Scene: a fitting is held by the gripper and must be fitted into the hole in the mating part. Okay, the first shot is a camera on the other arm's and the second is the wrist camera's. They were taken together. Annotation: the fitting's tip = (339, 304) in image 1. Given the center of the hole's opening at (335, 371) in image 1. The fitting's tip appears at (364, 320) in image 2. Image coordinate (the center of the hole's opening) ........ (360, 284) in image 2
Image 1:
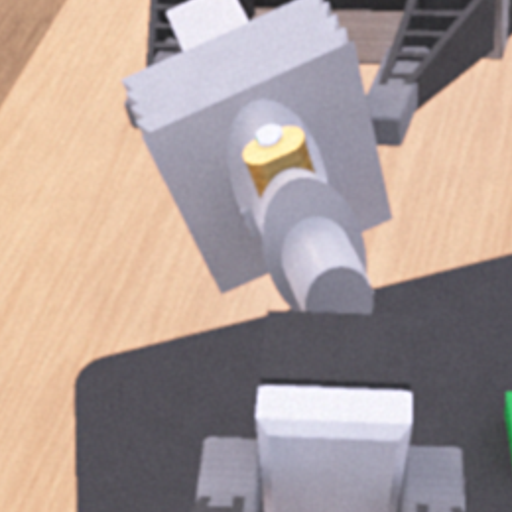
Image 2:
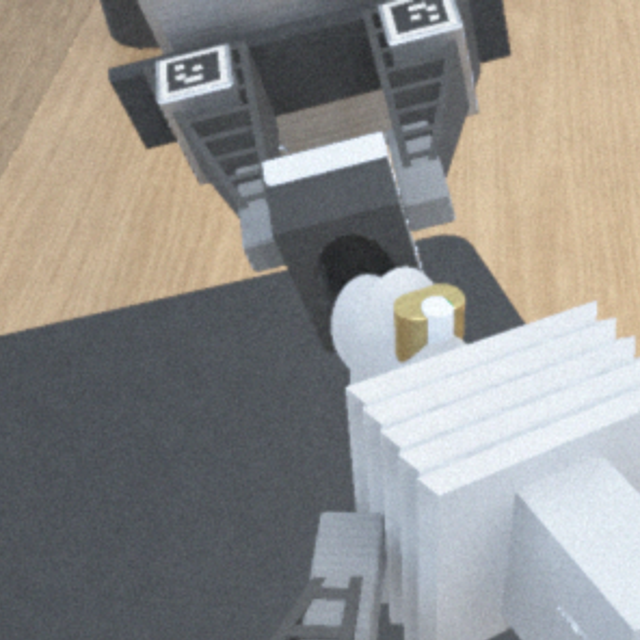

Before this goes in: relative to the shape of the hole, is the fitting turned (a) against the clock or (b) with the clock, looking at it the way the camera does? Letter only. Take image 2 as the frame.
b

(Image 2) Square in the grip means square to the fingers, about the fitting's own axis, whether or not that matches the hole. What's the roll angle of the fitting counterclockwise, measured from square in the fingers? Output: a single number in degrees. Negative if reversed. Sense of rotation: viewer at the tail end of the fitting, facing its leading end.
-5

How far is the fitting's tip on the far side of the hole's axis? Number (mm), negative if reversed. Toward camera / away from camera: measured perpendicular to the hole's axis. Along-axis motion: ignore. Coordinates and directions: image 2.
-3

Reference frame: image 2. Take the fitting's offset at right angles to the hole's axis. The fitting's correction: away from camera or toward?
Away from the camera.

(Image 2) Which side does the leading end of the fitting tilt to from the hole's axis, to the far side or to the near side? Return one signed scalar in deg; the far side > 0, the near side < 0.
+1
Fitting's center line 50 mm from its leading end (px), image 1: (263, 148)
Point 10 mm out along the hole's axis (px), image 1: (337, 330)
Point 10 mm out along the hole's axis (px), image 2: (367, 319)
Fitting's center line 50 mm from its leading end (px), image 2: (513, 497)
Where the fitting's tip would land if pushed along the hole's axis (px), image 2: (354, 272)
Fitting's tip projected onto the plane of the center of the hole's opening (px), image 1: (337, 361)

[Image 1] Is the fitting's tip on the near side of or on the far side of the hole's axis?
Near side

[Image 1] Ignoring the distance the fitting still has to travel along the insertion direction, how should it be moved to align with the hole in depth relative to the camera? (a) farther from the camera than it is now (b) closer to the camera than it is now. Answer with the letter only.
a
